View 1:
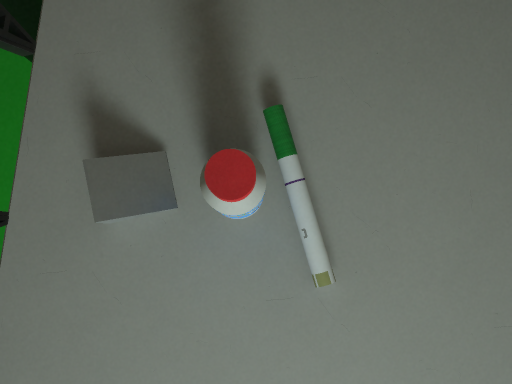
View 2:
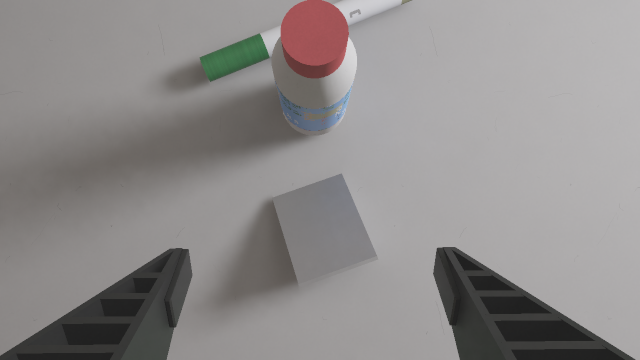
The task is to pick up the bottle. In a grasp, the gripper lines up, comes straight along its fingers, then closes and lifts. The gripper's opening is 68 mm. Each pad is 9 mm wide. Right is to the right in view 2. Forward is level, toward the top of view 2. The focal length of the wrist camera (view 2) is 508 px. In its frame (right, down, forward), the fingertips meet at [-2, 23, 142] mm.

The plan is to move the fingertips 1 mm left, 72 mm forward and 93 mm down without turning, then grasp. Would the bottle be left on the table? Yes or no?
Yes

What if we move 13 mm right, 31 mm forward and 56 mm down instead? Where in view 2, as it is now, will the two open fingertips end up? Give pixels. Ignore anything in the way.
[260, 173] and [432, 172]

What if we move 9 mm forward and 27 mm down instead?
[211, 231] and [414, 230]
